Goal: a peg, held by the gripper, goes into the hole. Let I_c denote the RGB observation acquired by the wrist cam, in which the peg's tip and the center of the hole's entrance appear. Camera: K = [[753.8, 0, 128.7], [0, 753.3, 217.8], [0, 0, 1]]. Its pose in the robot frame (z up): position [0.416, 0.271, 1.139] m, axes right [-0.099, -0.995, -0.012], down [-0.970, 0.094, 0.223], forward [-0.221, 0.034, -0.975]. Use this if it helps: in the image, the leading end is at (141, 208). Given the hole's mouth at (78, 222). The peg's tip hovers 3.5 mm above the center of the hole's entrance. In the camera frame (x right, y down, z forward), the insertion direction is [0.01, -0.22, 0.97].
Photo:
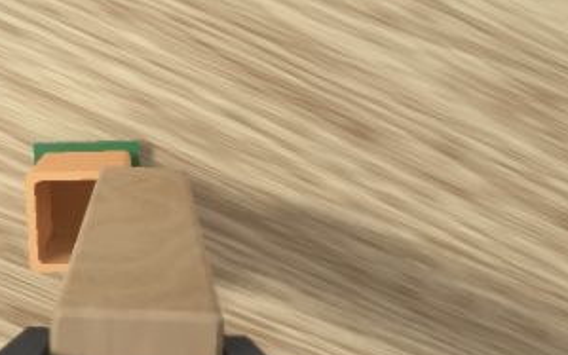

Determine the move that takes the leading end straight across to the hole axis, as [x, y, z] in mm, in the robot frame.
[-3.1, 20.8, 0.0]
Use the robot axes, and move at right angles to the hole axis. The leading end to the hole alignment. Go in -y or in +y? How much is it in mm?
20.8 mm +y
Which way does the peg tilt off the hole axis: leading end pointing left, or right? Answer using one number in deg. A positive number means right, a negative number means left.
1
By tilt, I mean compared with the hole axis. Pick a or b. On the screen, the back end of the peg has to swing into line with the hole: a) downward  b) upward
b
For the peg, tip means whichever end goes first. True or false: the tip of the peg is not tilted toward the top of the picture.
False
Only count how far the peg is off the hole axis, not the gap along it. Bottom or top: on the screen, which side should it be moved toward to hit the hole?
bottom
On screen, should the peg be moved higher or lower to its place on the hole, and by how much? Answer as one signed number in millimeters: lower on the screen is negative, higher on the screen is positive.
-5.2 mm
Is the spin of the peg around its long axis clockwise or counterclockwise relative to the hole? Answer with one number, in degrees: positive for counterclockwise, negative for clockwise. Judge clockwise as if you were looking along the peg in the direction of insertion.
-3
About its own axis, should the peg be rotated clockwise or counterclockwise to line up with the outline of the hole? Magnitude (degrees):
3° counterclockwise
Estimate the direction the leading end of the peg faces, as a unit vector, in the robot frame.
[0.02, -0.02, -1.00]
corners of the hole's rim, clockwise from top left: (33, 180), (120, 178), (122, 262), (38, 264)
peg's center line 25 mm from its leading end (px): (141, 229)
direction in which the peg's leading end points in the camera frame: [0.03, -0.25, 0.97]
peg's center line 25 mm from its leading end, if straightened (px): (142, 227)
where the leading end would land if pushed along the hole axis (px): (141, 206)
